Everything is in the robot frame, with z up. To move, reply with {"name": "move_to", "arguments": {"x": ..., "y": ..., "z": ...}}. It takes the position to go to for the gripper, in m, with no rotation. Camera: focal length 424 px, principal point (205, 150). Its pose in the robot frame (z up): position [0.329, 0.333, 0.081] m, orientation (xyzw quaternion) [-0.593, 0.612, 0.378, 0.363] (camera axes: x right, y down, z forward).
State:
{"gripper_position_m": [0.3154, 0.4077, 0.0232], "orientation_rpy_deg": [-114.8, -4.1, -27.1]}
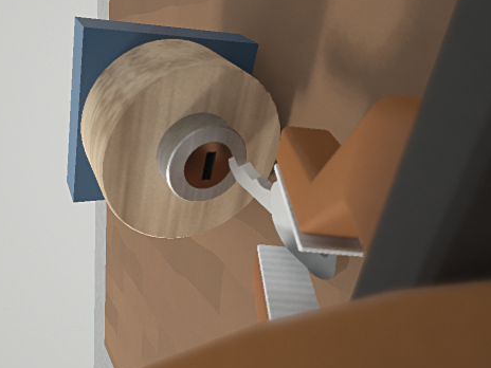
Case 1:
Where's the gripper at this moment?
[0.3154, 0.4077, 0.0232]
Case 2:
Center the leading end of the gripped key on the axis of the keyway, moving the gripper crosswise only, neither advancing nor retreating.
{"name": "move_to", "arguments": {"x": 0.3128, "y": 0.4091, "z": 0.0282}}
